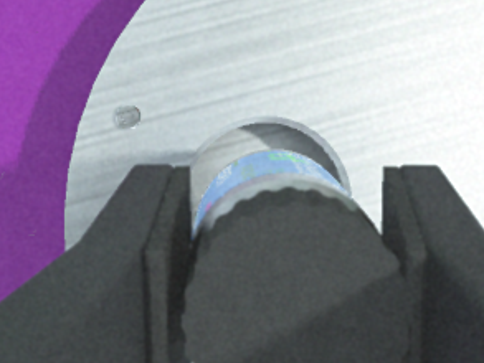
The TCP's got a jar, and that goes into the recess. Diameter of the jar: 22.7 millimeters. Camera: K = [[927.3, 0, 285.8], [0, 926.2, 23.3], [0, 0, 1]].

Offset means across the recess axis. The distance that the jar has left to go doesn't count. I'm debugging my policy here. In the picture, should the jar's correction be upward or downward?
Upward
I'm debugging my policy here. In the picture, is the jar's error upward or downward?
Downward
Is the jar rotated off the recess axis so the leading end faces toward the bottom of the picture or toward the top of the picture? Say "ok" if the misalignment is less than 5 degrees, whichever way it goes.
ok
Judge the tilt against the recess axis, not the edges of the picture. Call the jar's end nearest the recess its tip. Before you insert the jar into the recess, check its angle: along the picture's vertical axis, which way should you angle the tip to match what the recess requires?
Down
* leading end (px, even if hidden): (272, 223)
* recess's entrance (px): (265, 203)
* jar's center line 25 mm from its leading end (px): (281, 257)
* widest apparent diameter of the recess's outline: 164 px
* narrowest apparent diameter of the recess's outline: 160 px
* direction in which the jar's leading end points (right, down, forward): [-0.06, 0.05, 1.00]
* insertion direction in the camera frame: [-0.07, 0.11, 0.99]
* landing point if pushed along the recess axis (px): (265, 211)
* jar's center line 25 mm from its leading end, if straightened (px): (284, 243)
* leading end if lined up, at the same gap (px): (272, 213)
